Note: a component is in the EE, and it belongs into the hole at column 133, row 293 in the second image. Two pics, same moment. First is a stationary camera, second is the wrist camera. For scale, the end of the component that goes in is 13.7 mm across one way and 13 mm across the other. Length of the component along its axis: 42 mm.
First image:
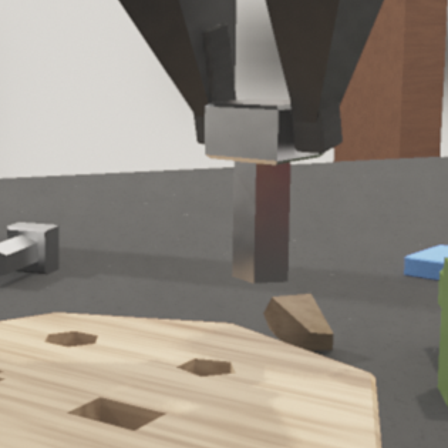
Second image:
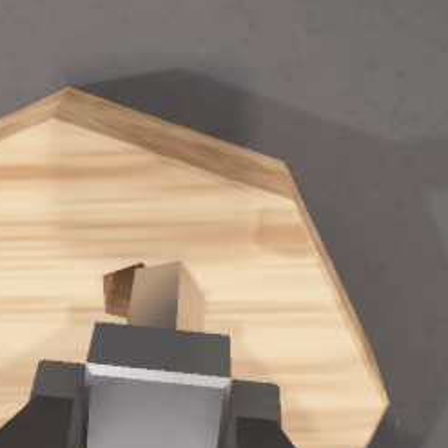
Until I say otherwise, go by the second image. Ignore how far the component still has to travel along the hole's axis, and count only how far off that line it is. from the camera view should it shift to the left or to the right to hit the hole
to the left
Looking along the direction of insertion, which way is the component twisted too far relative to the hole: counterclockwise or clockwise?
clockwise
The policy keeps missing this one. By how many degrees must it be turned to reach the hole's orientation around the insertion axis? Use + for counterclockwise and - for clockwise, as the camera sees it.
8°
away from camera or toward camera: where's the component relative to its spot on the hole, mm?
toward camera, 13 mm
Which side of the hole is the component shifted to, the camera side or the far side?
The camera side, 13 mm.
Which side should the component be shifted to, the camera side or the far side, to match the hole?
The far side, 13 mm.
